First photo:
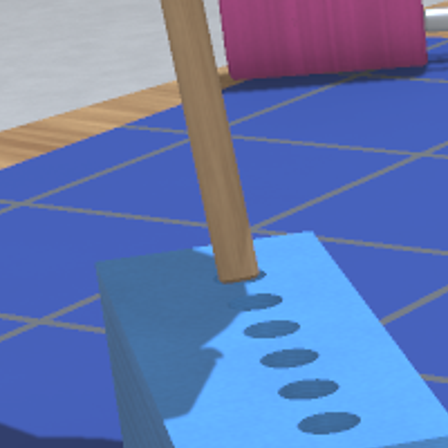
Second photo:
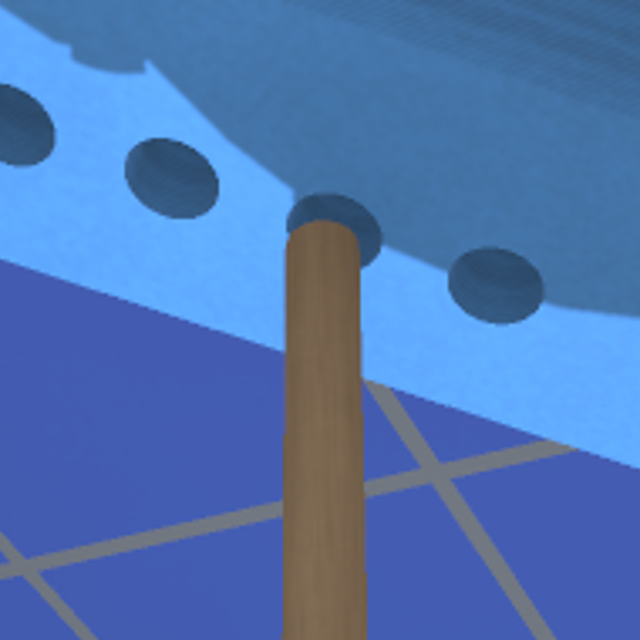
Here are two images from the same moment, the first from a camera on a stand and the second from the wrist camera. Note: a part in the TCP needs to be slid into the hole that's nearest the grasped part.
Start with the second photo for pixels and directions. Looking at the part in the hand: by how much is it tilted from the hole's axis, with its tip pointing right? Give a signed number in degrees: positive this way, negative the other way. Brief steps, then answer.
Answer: Tip at [322, 245]
20 mm back along its center line: [323, 485]
If it were straight, that would be at [241, 478]
The difference has a component of 80.6 px right
At about 17.52 px/mm, that's 80.6 / 17.52 = 4.6 mm
Its back end leans asin(4.6 / 20) = 13° that way, so its tip points left
Final answer: -13

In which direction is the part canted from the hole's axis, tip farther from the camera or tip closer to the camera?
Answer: farther

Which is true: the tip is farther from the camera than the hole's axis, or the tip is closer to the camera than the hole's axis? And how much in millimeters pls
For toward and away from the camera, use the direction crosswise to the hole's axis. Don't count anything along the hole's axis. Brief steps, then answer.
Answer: The second photo: tip at [322, 245], hole at [334, 233]
The first photo: tip at [240, 280], hole at [255, 302]
Let g be the gap along the axis, d the offset away from the second photo's camera, and s the offset to the right in the second photo
s ≈ -0.4 mm
In the second photo it looks 0.9 mm out along the axis: 0.68 g + 0.74 d = 0.9
In the first photo it looks 2.6 mm out along the axis: 0.96 g + 0.02 d + 0.29 s = 2.6
Solving: g = 2.9 mm, d = -1.4 mm
Final answer: 1.4 mm closer
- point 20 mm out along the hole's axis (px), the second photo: [255, 459]
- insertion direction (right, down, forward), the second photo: [0.24, -0.82, 0.53]
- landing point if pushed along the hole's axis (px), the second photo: [333, 214]
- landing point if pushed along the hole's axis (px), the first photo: [243, 304]

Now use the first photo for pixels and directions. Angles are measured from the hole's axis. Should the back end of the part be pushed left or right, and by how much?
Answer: Right, 4°

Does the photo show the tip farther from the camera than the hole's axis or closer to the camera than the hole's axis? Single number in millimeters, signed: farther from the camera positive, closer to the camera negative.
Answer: -0.6

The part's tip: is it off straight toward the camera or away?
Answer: Toward, by 13°.
